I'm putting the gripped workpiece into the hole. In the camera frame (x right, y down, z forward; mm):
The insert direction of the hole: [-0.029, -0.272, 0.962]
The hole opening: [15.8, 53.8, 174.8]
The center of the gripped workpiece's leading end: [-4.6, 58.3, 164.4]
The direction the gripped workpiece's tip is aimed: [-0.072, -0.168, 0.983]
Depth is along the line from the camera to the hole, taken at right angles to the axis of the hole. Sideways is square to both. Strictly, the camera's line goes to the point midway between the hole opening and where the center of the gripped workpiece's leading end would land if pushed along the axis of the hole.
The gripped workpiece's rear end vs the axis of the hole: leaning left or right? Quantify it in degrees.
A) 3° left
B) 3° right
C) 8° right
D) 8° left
B

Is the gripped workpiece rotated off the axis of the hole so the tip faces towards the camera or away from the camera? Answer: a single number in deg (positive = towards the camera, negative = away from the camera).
-6

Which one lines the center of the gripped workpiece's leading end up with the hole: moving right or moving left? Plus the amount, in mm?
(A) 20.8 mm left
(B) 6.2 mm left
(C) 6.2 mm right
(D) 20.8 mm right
D
